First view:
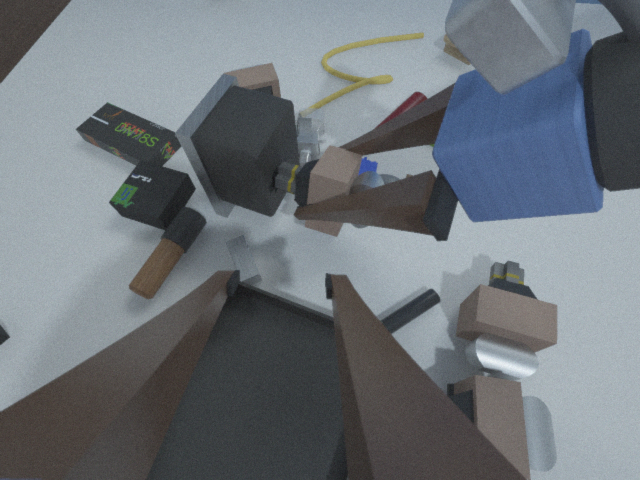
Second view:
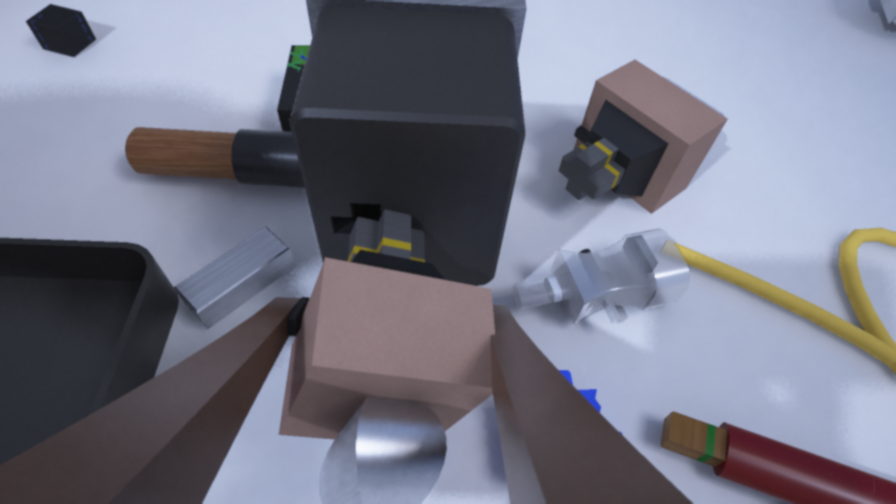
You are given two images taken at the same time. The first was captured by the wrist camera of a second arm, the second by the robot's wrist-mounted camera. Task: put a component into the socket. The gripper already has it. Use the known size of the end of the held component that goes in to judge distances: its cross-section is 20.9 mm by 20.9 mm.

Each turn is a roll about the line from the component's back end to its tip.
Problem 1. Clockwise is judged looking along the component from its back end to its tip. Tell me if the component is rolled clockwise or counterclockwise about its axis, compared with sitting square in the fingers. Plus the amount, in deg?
Clockwise, 19 degrees
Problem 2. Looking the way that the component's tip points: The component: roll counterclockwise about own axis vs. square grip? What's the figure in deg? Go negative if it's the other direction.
-19
